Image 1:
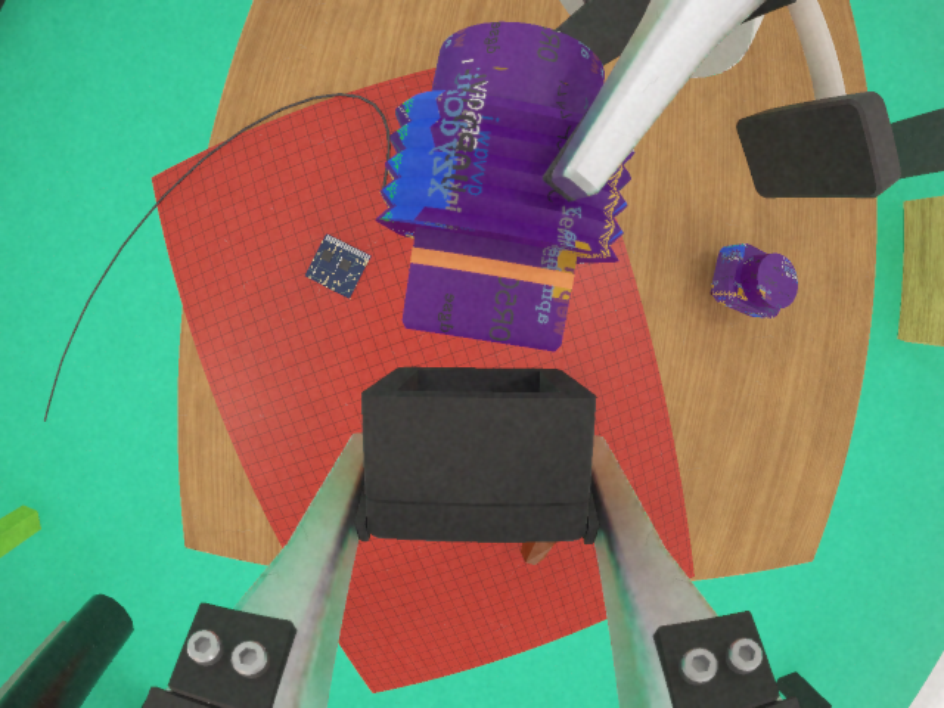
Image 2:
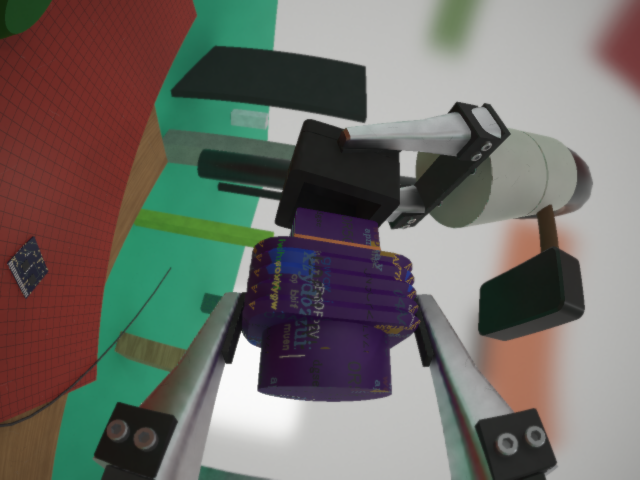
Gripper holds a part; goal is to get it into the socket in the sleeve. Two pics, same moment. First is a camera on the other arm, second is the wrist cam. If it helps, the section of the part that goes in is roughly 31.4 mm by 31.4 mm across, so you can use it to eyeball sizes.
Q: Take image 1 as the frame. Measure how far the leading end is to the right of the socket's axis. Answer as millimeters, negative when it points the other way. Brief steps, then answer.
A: Leading end at (478, 330), socket at (478, 379)
Gap along the axis ≈ 11.2 mm
Pushed straight in, it lands at (477, 379)
Its miss has a component of 1.2 px to the left
Scale that way ≈ 4.38 px/mm
Offset = 1.2 / 4.38 = 0.3 mm
=> -0.3
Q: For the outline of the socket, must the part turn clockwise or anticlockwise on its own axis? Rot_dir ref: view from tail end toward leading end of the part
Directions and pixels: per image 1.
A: clockwise
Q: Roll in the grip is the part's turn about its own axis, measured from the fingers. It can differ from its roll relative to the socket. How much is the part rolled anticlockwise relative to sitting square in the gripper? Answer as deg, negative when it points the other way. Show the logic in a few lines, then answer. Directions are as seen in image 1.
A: Across its leading end, its midline runs from (413, 320) to (542, 340)
Square in the fingers, that would run from (413, 322) to (537, 338)
So it's rolled about 15° clockwise
=> -15
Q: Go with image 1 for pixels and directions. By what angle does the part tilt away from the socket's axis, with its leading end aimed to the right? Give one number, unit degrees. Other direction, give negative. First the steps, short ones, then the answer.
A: Leading end at (478, 330)
50 mm back along its center line: (513, 117)
If it were straight, that would be at (480, 120)
The difference has a component of 32.3 px to the right
At about 4.3 px/mm, that's 32.3 / 4.3 = 7.5 mm
Its tail end leans asin(7.5 / 50) = 9° that way, so its leading end points to the left
=> -9
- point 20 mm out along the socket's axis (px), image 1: (479, 291)
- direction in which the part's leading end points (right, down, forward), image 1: [-0.16, 0.97, 0.17]
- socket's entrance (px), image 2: (331, 213)
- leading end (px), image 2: (327, 236)
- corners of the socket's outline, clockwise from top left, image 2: (304, 181), (381, 204), (353, 239), (288, 222)
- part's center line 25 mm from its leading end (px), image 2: (326, 291)
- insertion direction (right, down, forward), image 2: [0.14, -0.87, 0.47]
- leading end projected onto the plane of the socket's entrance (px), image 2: (331, 214)
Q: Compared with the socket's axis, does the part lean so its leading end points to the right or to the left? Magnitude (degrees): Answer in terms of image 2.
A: 6° left
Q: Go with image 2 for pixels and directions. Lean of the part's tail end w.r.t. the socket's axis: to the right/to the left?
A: right
